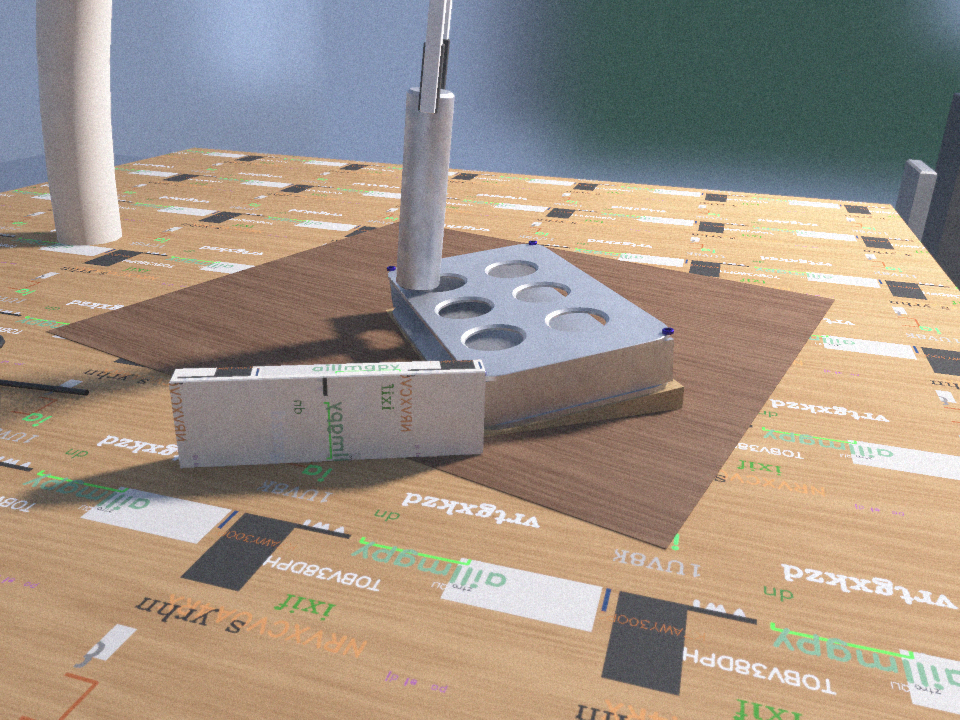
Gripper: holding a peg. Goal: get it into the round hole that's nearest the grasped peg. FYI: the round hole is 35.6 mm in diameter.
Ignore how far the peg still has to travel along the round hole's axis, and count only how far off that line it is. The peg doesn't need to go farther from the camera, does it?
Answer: Yes, it does.
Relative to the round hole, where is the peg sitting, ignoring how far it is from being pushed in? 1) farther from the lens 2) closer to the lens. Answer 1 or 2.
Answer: 2
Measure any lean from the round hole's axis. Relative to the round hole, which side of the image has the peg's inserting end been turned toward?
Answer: Left
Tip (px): [417, 284]
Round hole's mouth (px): [440, 282]
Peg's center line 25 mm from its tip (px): [419, 251]
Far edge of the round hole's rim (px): [438, 274]
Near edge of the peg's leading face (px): [418, 291]
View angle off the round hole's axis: 70.5 degrees
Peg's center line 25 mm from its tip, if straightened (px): [413, 250]
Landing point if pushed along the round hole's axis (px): [417, 288]
